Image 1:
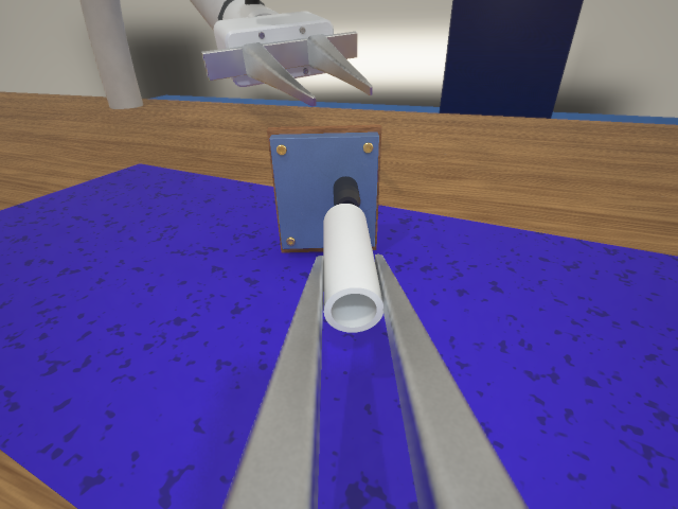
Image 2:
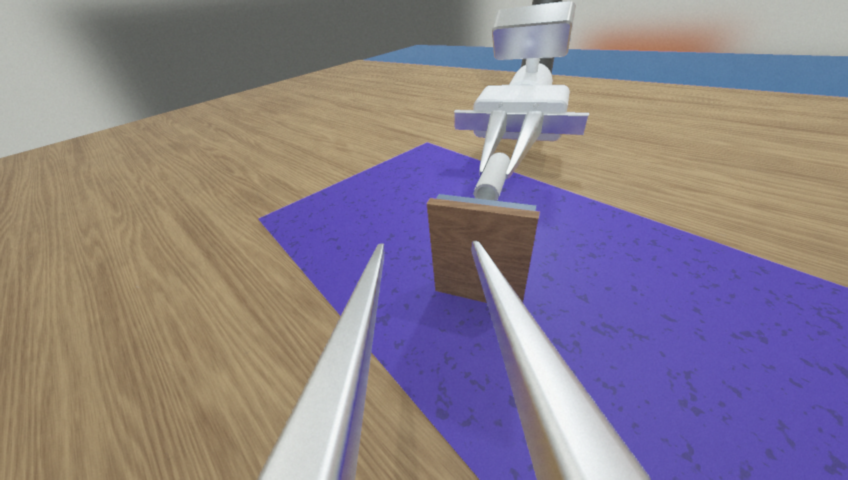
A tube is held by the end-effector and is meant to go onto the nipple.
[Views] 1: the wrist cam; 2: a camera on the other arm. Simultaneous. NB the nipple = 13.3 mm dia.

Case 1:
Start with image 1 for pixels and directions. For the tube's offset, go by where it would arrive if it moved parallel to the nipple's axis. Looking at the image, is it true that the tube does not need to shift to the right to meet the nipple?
No
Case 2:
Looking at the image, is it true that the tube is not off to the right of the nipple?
Yes
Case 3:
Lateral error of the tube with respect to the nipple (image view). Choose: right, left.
Left
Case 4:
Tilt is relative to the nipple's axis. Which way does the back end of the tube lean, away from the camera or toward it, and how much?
Away from the camera, 2 degrees.
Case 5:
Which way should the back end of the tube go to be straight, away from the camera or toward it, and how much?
Toward the camera, 2 degrees.
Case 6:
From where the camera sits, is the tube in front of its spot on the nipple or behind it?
in front
